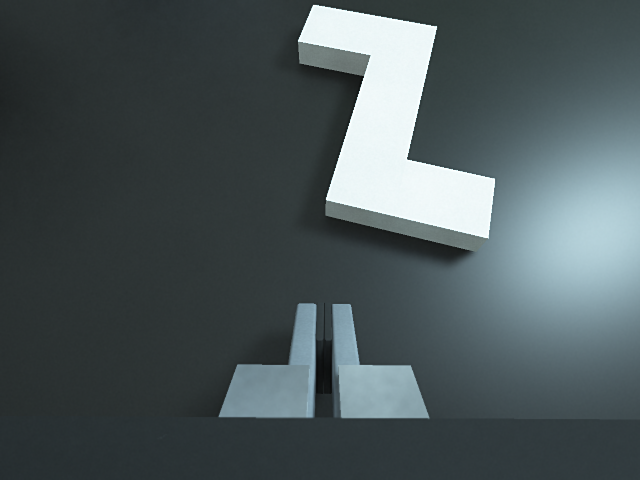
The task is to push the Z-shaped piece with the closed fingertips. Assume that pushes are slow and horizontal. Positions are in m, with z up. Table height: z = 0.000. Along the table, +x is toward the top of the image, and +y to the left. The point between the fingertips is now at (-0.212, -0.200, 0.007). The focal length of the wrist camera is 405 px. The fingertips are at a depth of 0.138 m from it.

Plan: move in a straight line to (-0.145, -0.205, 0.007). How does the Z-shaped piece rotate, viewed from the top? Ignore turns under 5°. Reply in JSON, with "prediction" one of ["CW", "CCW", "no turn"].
{"prediction": "CW"}

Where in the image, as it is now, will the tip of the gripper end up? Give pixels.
(335, 163)

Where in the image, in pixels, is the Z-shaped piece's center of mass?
(385, 114)
